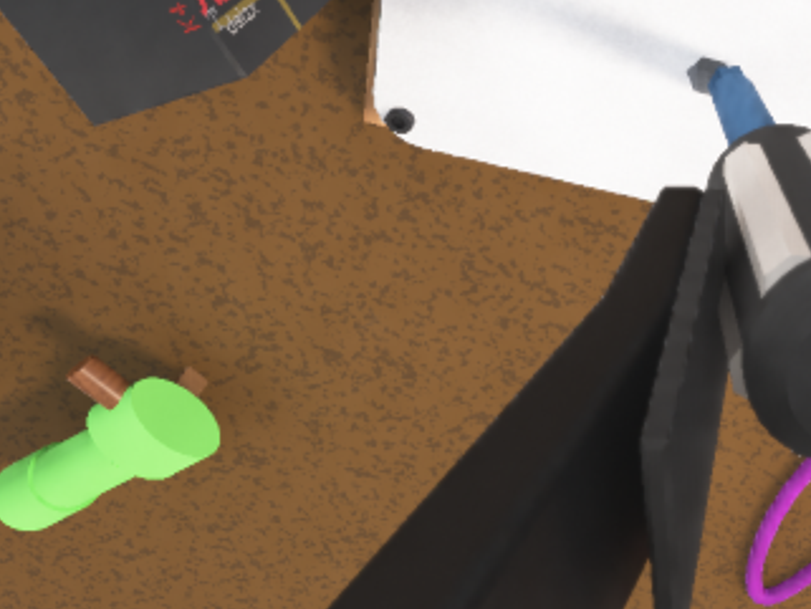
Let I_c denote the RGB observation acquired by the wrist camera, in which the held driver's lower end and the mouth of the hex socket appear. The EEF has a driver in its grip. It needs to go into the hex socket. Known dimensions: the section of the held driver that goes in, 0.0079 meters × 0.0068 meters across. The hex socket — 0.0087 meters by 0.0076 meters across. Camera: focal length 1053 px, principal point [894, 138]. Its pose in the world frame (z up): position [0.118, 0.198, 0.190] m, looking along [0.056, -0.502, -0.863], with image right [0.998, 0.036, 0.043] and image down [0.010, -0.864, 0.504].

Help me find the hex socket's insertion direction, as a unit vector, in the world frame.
[0.00, 0.00, -1.00]
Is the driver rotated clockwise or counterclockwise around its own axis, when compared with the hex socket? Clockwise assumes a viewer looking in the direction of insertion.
counterclockwise
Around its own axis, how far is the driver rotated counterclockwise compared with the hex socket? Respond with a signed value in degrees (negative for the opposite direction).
15
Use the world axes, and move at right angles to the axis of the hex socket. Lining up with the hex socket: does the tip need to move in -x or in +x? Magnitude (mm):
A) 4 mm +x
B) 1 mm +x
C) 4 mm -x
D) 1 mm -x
C
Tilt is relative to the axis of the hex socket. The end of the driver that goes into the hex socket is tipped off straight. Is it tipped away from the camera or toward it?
away
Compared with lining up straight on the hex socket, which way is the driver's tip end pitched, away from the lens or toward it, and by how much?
Away from the lens, 18°
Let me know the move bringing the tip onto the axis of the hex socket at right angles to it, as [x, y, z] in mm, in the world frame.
[-3.6, 0.8, 0.0]
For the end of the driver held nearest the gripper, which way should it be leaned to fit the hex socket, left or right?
left
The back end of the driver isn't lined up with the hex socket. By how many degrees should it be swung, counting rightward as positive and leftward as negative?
-7°
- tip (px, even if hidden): [728, 84]
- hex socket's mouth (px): [709, 77]
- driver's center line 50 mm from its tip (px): [761, 154]
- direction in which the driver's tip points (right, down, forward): [-0.24, -0.25, 0.94]
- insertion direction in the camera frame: [-0.04, -0.50, 0.86]
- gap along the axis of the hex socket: 1 mm
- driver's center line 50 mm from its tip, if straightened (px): [696, 243]
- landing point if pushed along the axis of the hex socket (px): [729, 81]
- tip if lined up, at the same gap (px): [708, 80]
